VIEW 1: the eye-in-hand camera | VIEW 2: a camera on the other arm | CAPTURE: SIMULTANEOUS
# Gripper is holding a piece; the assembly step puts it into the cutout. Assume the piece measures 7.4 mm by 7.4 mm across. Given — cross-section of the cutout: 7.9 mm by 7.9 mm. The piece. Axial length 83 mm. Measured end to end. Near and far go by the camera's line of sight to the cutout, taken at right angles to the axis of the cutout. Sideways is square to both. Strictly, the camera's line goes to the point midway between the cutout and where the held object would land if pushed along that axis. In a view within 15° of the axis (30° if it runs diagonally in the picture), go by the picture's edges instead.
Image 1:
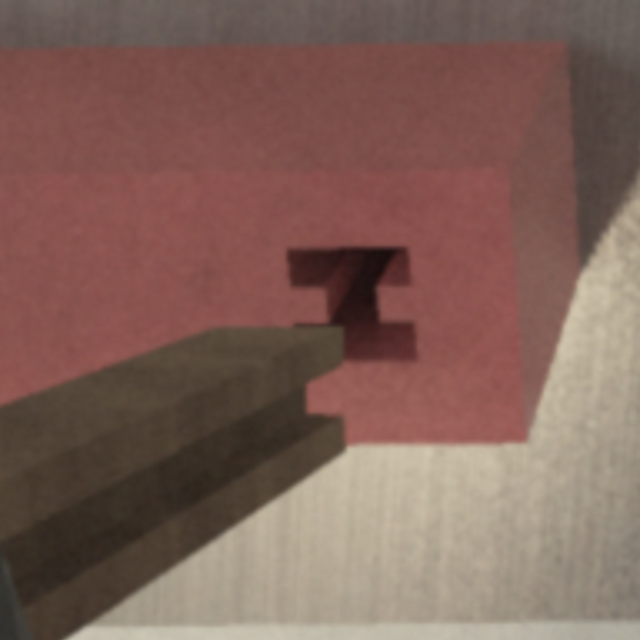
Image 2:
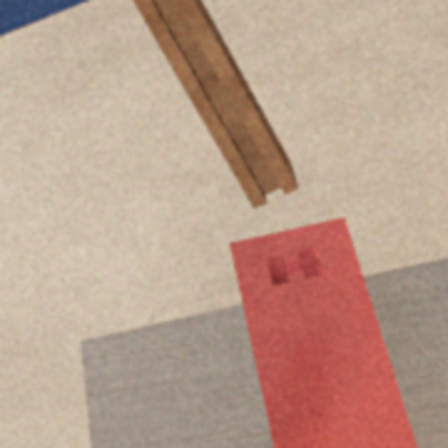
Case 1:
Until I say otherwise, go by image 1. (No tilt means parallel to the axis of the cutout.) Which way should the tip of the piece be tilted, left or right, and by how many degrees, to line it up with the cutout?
Left, 9 degrees
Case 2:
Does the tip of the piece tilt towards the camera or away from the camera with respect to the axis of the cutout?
Away
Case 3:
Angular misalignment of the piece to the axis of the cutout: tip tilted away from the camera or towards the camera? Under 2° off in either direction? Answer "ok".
Away
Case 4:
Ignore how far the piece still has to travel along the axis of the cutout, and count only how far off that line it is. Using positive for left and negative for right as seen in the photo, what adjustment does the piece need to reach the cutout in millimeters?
-1.2 mm
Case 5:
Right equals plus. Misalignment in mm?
-1.2 mm
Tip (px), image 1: [281, 389]
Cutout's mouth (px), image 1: [352, 305]
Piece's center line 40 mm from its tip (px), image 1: [35, 513]
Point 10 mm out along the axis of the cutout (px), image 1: [320, 361]
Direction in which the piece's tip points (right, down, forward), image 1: [0.02, -0.12, 0.99]
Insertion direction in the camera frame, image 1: [0.00, -0.36, 0.93]
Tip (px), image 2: [273, 186]
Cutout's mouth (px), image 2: [294, 266]
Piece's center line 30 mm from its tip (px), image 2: [182, 26]
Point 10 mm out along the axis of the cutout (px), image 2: [282, 213]
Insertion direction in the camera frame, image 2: [0.11, 0.77, 0.63]
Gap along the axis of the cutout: 15.8 mm
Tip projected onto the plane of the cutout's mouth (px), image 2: [292, 270]
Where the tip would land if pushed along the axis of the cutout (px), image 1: [335, 298]
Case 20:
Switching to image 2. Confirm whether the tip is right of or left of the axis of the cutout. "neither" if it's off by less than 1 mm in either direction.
neither
